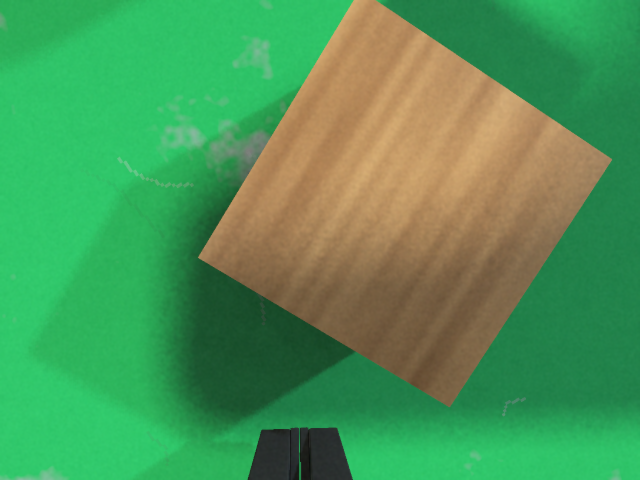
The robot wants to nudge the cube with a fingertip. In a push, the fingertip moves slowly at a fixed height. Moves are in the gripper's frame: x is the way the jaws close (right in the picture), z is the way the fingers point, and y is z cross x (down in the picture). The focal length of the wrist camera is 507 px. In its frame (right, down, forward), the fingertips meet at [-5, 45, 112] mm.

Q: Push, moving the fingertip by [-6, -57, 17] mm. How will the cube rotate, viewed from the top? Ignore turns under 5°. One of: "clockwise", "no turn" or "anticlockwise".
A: clockwise
